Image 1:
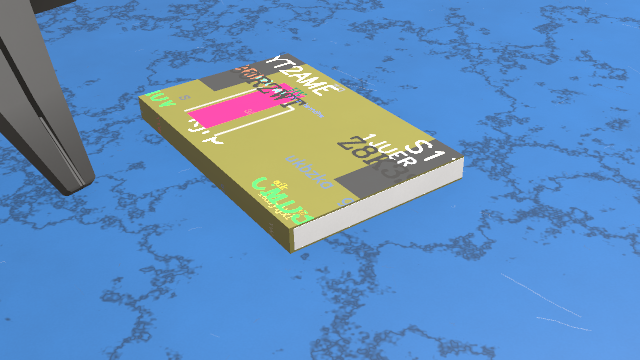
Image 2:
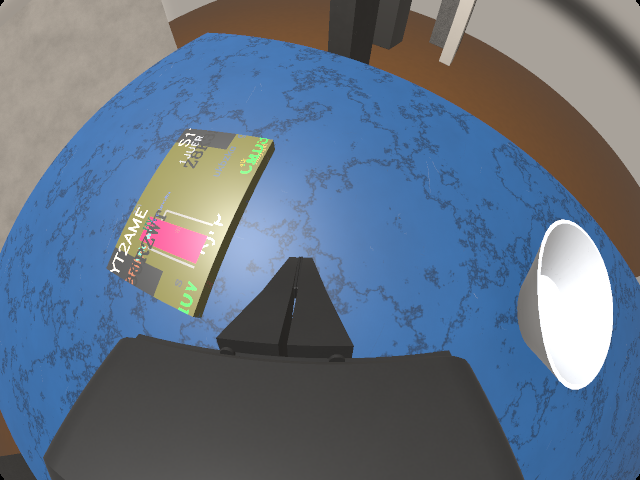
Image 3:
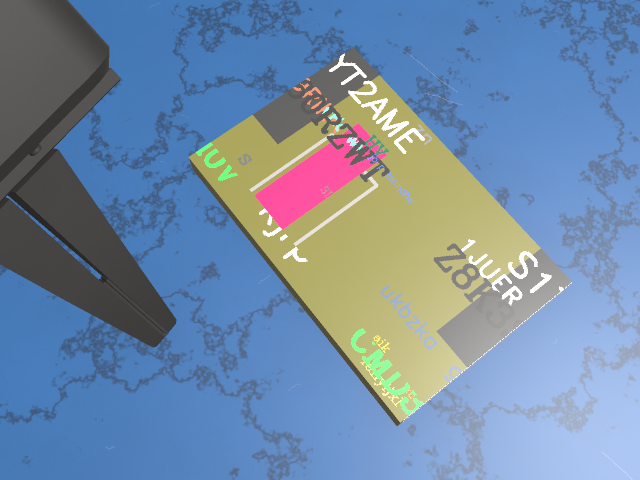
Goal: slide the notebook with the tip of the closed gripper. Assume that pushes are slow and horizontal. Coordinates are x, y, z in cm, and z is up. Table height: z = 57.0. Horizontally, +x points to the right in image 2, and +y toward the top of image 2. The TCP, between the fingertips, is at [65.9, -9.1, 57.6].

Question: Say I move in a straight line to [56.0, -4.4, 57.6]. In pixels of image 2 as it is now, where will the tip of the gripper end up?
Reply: [181, 202]

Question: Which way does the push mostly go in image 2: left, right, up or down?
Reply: left

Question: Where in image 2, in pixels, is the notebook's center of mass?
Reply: [186, 204]

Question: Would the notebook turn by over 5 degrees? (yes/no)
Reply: no
